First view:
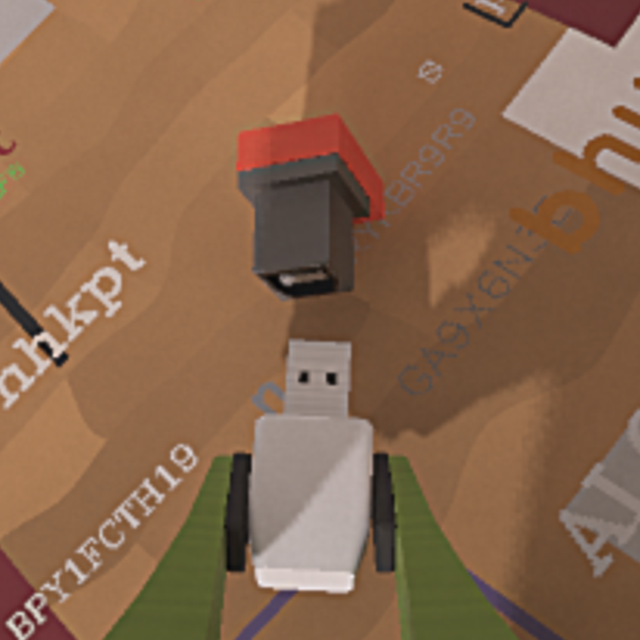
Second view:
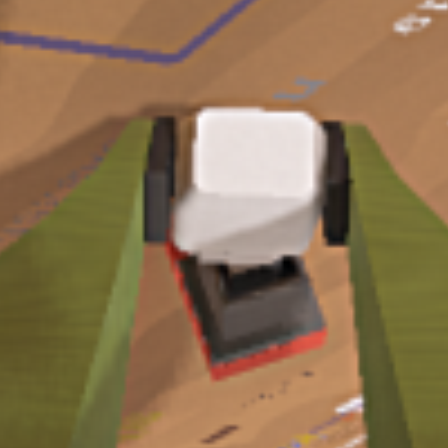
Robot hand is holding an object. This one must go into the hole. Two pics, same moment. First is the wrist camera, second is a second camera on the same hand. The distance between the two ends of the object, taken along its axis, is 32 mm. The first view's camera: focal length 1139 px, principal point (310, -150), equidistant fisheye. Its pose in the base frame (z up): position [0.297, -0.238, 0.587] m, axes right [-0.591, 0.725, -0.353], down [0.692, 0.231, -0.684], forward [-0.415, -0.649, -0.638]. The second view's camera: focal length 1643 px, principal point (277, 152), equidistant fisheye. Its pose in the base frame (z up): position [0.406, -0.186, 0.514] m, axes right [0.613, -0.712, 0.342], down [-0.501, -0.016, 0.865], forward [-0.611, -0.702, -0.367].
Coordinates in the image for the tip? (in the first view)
(320, 353)
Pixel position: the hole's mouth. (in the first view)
(303, 283)
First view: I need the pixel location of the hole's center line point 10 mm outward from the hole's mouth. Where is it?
(302, 348)
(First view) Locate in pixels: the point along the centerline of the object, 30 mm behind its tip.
(306, 562)
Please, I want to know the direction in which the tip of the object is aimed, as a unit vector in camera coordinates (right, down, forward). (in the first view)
[0.06, -0.59, 0.81]
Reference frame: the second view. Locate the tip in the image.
(235, 232)
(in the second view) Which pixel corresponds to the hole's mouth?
(253, 256)
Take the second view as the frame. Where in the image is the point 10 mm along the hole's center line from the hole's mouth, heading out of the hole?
(255, 226)
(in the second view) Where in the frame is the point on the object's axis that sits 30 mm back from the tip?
(253, 159)
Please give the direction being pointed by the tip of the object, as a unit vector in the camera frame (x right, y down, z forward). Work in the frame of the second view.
[-0.08, 0.28, 0.96]
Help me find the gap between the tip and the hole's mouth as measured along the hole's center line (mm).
11.1 mm
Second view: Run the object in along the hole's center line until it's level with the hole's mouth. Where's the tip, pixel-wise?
(234, 265)
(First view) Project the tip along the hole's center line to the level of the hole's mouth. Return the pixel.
(320, 279)
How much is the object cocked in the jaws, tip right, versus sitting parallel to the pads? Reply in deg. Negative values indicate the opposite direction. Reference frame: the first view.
3.4
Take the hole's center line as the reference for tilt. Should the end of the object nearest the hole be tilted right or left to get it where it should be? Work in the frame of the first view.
left
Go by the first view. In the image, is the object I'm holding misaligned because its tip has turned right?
Yes
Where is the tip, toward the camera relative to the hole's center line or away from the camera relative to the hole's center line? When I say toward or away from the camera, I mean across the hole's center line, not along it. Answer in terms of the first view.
Toward
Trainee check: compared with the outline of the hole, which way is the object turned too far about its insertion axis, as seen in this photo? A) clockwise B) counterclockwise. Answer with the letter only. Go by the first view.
A
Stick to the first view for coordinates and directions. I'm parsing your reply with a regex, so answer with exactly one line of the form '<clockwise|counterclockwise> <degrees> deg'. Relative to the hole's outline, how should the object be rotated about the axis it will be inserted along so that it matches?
counterclockwise 20.7 deg
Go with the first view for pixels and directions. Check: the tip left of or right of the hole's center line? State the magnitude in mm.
Right, 2.3 mm
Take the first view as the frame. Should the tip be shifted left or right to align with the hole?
Left
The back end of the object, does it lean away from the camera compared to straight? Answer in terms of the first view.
No
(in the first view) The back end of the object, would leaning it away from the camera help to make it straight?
Yes
